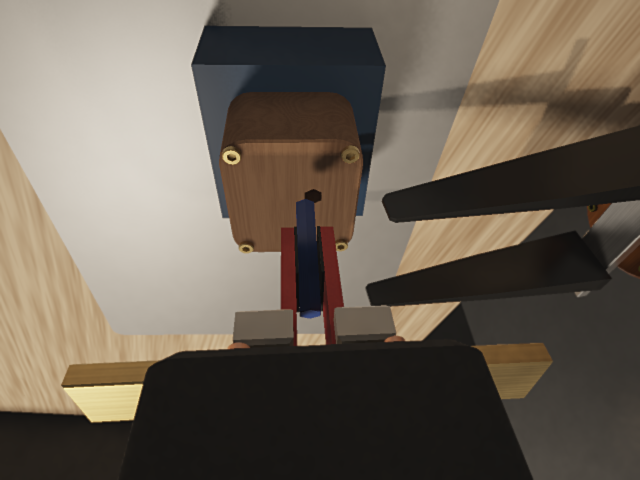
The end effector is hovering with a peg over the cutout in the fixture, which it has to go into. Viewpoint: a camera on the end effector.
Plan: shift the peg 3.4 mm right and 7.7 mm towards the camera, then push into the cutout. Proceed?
Not yet. That move goes the wrong way. Swing the peg's back end 9 deg towards the camera, pivoting on its tip. Shift the peg 3.4 mm right and 7.7 mm away from the camera. Then guide it straight in.
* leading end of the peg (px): (304, 204)
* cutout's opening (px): (313, 196)
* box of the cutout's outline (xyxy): [304, 189, 322, 203]
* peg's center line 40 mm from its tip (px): (309, 305)
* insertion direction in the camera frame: [-0.06, -0.74, 0.67]
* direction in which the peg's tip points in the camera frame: [-0.06, -0.84, 0.54]
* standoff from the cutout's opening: 12.7 mm
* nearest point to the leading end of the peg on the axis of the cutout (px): (314, 219)
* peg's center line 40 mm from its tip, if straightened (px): (309, 295)
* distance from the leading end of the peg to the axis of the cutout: 8.4 mm
